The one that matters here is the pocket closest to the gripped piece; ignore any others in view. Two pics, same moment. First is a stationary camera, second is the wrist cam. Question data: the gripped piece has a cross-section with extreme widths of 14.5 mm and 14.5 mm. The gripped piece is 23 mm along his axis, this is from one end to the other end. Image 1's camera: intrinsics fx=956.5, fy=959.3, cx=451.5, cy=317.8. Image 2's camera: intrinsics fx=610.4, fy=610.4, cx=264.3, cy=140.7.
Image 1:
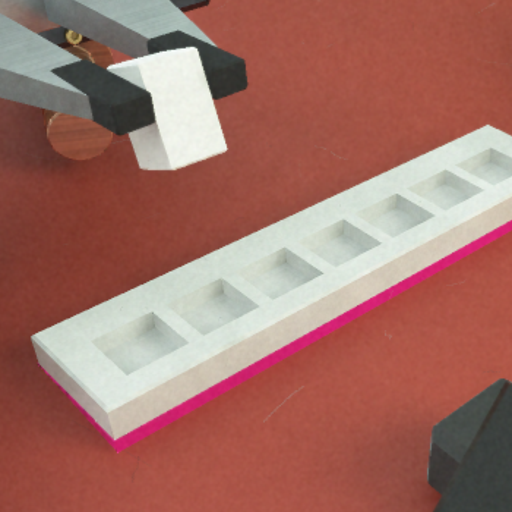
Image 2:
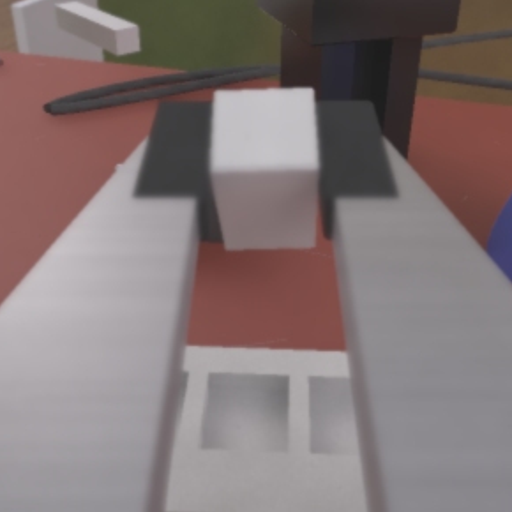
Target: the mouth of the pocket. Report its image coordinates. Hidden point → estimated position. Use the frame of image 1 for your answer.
x=212, y=305
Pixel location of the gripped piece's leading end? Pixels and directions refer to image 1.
x=184, y=160
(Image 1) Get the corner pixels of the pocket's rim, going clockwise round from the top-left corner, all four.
x=165, y=304, x=221, y=277, x=260, y=306, x=203, y=335
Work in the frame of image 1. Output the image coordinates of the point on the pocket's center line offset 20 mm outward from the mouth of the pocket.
x=202, y=242
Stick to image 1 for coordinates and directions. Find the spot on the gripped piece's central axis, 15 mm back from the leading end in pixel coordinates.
x=163, y=94
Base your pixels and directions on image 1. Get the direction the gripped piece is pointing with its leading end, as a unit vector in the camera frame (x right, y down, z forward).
[0.21, 0.91, 0.36]
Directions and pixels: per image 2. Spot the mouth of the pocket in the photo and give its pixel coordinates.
x=246, y=409
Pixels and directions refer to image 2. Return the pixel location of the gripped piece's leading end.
x=269, y=211
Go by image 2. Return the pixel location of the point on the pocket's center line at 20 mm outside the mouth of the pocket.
x=245, y=342
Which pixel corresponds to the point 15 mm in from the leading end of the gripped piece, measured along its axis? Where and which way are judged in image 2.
x=266, y=160
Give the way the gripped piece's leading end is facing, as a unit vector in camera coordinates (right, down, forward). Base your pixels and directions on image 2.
[0.04, 0.61, 0.79]
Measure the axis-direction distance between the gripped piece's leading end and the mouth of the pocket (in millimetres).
47
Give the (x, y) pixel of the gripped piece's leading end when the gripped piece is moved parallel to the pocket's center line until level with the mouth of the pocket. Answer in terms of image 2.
x=267, y=388
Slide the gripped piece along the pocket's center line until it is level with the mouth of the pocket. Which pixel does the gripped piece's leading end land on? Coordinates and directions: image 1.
x=211, y=321
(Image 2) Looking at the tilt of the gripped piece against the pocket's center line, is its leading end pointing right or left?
right
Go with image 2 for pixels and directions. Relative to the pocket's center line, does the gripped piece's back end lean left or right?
left
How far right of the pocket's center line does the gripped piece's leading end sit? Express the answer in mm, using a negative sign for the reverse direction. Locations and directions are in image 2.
4
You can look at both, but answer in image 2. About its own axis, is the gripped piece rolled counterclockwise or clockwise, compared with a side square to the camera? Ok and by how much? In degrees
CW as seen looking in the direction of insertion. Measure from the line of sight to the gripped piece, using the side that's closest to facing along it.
3° clockwise
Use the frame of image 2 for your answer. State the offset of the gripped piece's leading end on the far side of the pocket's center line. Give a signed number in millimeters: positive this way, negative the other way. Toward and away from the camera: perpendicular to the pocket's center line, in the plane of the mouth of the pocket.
5
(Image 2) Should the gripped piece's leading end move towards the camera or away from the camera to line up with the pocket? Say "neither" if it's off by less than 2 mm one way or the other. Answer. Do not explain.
towards
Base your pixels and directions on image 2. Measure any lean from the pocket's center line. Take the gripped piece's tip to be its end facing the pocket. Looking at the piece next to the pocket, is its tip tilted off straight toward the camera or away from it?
Its tip is tilted off away from the camera.
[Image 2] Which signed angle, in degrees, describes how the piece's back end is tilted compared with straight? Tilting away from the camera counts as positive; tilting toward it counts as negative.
-21°
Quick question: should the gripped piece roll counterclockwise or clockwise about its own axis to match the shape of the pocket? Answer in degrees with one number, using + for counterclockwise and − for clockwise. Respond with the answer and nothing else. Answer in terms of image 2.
-2
